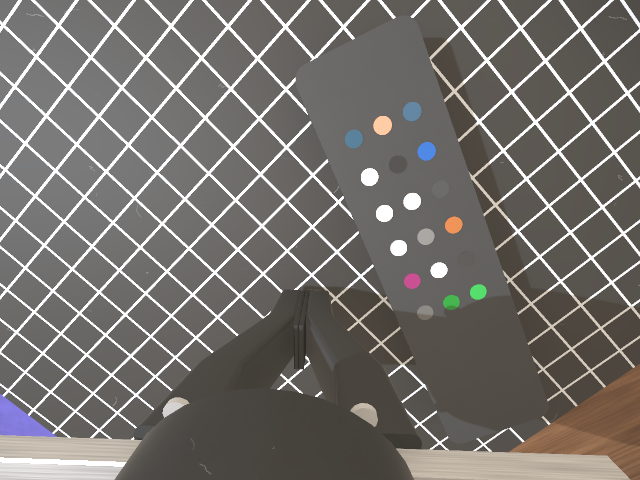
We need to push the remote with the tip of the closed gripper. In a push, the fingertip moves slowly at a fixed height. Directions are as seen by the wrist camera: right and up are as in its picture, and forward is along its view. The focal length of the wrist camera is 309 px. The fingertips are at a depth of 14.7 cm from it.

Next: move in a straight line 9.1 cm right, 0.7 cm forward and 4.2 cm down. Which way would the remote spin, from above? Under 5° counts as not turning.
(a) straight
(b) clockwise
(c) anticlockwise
c
